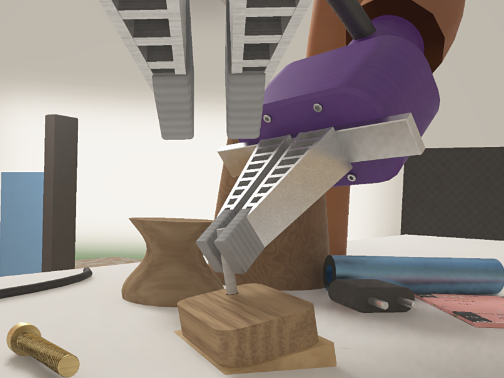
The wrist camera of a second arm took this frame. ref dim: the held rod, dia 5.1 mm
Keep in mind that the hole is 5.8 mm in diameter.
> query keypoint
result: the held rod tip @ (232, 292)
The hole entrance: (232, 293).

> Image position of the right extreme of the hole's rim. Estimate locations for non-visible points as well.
(238, 292)

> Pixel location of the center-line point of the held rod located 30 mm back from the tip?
(222, 230)

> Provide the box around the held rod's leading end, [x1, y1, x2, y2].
[226, 291, 237, 294]

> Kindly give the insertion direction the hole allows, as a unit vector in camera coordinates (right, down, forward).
[0.16, 0.98, 0.12]

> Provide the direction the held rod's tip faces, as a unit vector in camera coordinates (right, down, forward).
[0.16, 0.98, 0.11]

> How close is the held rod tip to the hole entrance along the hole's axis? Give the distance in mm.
0.2 mm

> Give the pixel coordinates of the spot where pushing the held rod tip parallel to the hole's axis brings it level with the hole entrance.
(232, 293)

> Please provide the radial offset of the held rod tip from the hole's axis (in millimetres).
0.1 mm
